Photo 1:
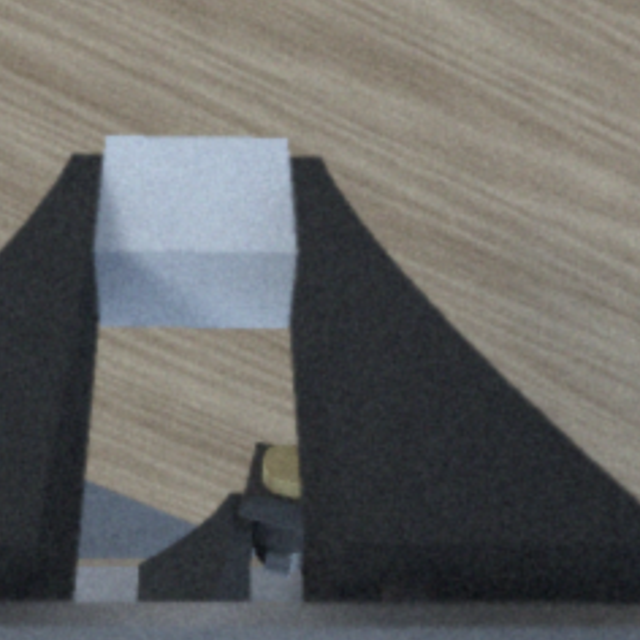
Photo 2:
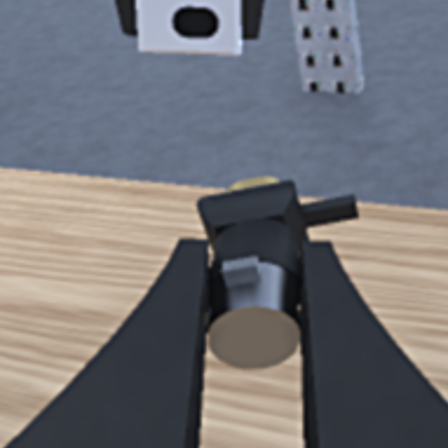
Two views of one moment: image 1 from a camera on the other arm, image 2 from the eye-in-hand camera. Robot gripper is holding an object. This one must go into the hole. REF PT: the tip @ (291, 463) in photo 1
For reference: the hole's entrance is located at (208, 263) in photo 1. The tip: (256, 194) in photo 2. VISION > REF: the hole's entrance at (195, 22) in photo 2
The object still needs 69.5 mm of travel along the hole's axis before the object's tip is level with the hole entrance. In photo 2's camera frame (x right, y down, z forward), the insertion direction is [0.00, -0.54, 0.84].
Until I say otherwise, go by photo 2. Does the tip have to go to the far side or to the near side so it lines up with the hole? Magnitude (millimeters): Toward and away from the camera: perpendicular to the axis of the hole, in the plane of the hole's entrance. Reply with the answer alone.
Near side, 4.2 mm

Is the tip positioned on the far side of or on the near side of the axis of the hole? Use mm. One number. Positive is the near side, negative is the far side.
-4.2

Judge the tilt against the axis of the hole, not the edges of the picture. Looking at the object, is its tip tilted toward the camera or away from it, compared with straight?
toward

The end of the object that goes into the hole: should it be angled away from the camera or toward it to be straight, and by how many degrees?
Away from the camera, 3°

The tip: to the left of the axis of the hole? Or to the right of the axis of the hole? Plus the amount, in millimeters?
Right, 18.7 mm

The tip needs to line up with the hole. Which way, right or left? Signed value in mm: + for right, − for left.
-18.7

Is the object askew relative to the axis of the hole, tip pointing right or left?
Left

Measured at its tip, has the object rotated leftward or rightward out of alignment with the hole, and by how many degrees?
Leftward, 2°

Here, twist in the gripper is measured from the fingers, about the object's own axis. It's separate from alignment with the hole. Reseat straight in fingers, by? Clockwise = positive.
+14°

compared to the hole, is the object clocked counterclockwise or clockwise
counterclockwise
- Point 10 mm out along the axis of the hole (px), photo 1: (207, 305)
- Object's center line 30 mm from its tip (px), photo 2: (254, 301)
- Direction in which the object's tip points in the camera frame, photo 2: [-0.02, -0.59, 0.81]
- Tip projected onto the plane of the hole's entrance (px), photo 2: (266, 51)
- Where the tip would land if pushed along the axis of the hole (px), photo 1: (324, 229)
